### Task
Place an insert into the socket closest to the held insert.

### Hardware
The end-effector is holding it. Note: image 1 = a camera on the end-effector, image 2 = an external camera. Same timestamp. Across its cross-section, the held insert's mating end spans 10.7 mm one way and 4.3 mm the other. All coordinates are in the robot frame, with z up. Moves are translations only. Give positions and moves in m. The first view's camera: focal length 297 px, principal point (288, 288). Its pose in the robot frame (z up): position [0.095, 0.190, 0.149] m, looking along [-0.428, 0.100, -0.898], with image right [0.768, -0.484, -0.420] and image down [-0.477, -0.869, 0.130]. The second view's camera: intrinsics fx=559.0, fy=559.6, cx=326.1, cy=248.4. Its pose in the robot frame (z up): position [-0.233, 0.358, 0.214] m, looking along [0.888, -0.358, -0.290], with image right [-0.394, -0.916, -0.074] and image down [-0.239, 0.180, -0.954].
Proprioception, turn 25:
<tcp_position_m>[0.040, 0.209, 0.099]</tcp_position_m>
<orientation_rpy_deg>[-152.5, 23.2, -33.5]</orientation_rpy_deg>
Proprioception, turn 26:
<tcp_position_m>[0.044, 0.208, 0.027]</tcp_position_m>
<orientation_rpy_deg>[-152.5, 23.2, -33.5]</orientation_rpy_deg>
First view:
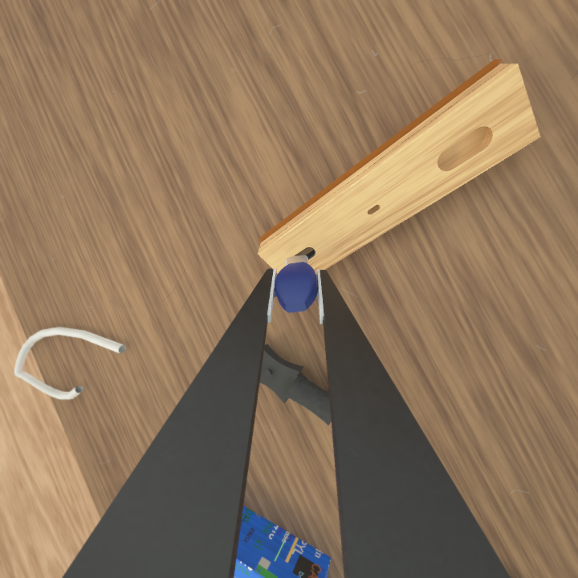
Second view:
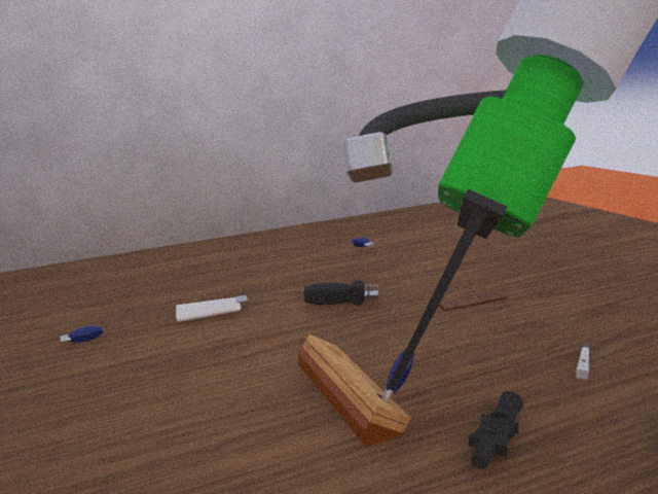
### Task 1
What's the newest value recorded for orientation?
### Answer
[-152.5, 23.2, -33.5]
